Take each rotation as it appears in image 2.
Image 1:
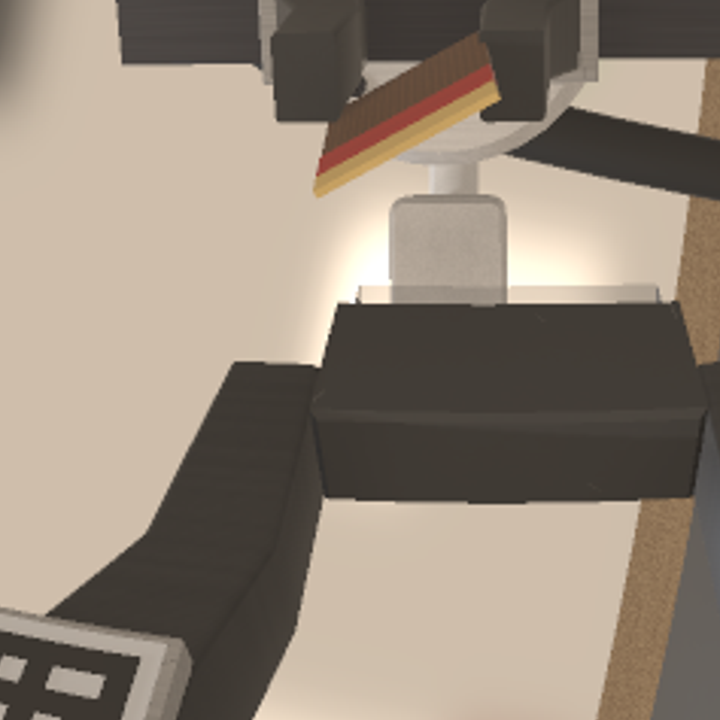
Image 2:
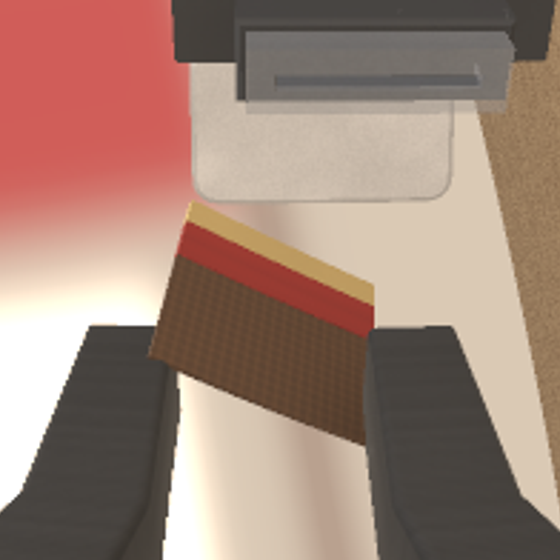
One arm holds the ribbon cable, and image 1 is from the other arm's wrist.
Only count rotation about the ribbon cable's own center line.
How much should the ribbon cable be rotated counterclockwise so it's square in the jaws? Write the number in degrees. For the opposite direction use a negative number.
28

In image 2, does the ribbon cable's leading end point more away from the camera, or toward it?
away
